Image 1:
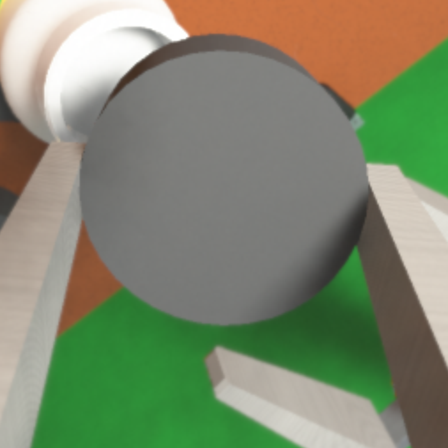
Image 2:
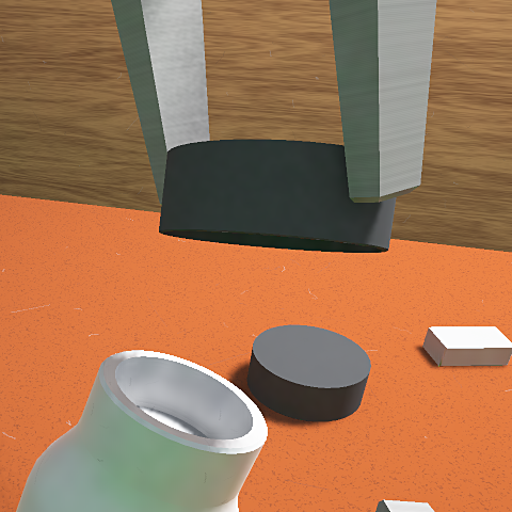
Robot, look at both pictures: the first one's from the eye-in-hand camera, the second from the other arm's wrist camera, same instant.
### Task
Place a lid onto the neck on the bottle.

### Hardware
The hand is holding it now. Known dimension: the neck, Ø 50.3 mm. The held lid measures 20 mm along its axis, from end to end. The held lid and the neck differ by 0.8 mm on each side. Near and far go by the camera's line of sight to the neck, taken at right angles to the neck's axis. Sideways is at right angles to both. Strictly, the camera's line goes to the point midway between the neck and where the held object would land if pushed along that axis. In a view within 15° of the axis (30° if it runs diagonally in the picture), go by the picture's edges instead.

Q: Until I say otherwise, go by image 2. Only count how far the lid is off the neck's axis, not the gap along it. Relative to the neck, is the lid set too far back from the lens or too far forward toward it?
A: Too far forward toward the lens, 3.7 mm.
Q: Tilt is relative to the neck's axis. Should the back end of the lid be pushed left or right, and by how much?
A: Right, 17°
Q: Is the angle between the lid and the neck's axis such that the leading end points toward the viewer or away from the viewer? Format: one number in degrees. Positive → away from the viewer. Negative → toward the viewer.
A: -16
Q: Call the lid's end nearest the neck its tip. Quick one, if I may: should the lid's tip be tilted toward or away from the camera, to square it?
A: Away
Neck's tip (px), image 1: (128, 93)
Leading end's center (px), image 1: (216, 154)
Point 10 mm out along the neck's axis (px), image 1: (139, 103)
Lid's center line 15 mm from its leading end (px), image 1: (220, 182)
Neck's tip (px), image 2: (183, 394)
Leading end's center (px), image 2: (268, 242)
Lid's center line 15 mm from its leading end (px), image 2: (275, 181)
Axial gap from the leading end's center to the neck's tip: 49.7 mm
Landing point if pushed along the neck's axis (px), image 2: (194, 405)
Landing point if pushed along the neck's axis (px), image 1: (146, 93)
